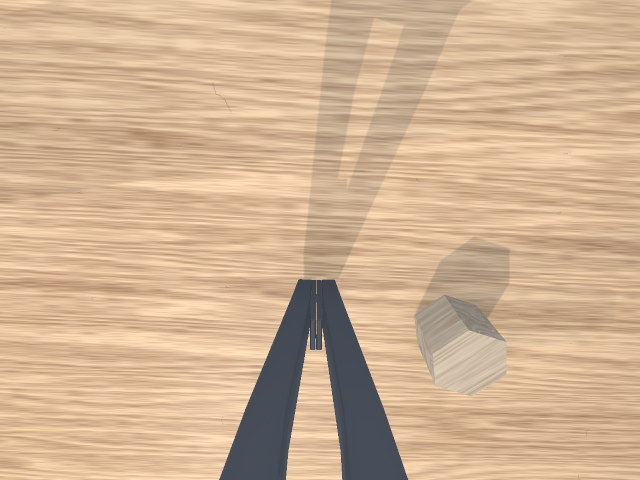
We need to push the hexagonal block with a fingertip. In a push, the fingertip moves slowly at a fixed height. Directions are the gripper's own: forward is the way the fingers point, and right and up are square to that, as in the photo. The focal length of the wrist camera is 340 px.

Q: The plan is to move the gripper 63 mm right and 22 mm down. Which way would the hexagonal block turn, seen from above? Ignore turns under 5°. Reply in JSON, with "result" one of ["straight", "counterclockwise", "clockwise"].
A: {"result": "straight"}

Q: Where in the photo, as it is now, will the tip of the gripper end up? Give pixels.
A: (432, 329)

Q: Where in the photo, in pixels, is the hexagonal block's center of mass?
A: (457, 343)

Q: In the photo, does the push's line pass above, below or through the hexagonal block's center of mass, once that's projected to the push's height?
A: Through it

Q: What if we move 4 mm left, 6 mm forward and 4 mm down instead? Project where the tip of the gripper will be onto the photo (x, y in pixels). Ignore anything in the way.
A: (308, 293)
